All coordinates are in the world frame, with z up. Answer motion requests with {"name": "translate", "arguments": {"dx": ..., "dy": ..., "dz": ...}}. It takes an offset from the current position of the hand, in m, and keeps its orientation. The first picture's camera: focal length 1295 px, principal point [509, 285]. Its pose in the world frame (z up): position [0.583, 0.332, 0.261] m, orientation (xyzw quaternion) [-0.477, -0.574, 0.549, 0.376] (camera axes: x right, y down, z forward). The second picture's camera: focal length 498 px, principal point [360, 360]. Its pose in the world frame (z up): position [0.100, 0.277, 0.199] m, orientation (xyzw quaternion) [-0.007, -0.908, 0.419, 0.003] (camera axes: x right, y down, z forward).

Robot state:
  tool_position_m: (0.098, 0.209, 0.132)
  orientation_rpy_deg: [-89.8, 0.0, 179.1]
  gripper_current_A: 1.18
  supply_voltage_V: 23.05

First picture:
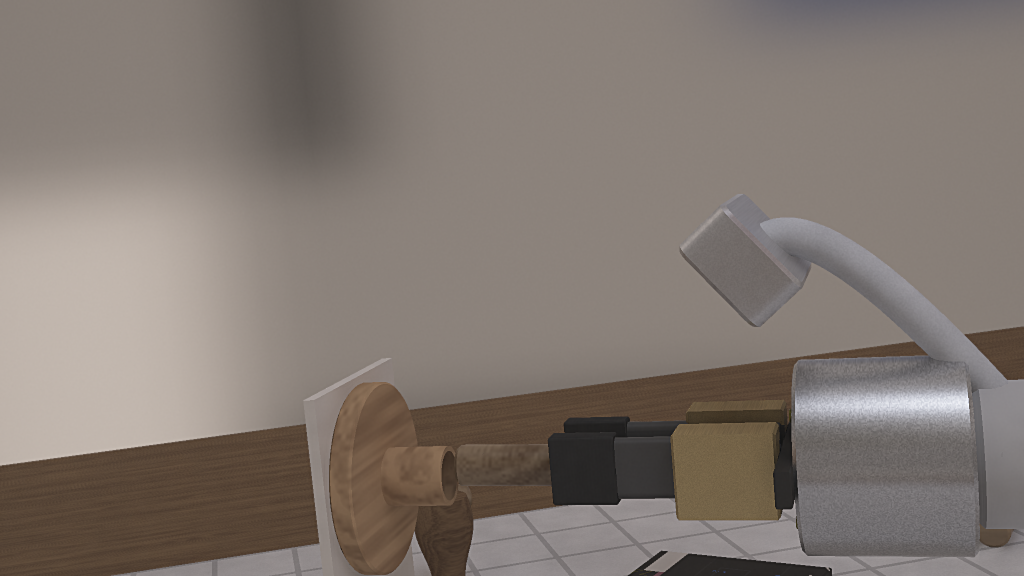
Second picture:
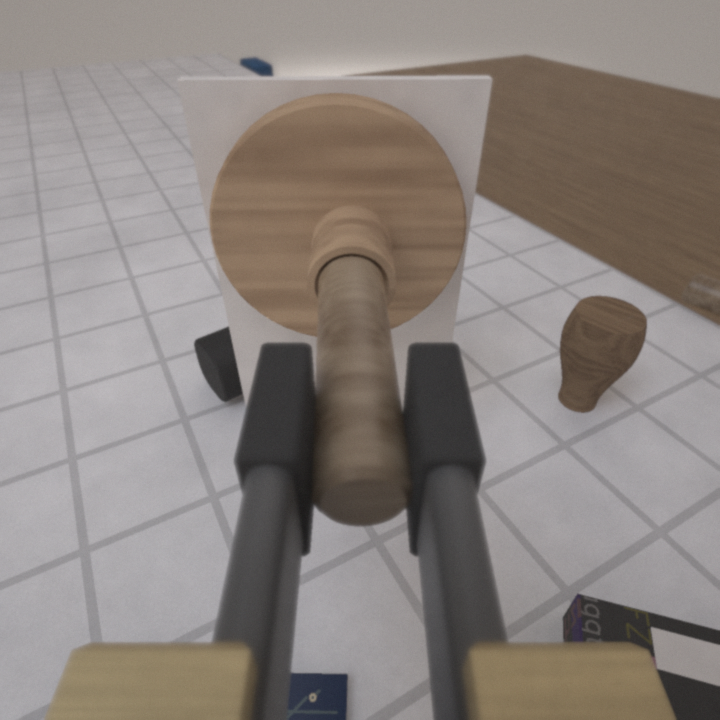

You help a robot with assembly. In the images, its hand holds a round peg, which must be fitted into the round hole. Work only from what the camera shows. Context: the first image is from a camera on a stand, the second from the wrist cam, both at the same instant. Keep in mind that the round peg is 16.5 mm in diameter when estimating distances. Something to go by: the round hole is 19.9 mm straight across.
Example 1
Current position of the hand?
(0.098, 0.209, 0.132)

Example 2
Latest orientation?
[-89.8, 0.0, 179.1]
